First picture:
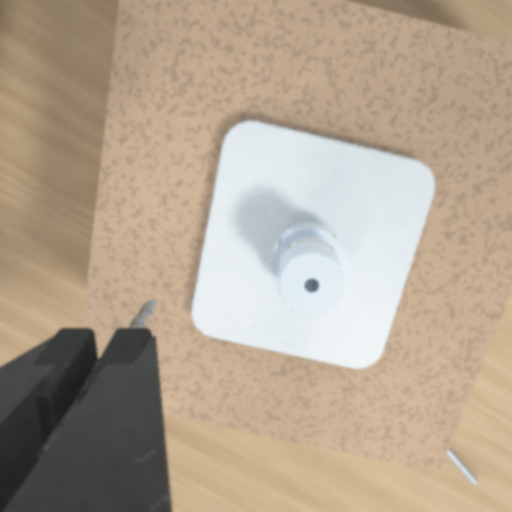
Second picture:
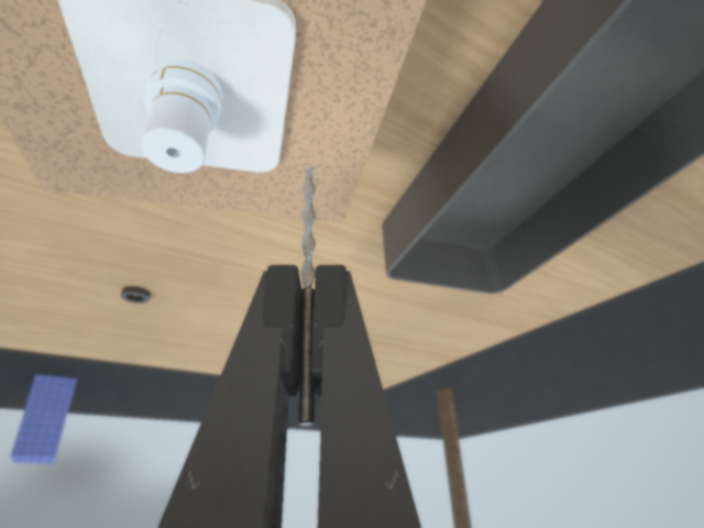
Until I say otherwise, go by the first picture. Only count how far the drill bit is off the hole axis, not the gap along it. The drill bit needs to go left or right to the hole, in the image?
Right
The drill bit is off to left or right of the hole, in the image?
Left
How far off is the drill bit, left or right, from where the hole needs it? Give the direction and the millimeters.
33 mm left
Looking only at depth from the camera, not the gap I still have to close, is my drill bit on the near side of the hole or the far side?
It's on the far side.
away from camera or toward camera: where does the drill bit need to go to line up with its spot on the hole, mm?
toward camera, 12 mm
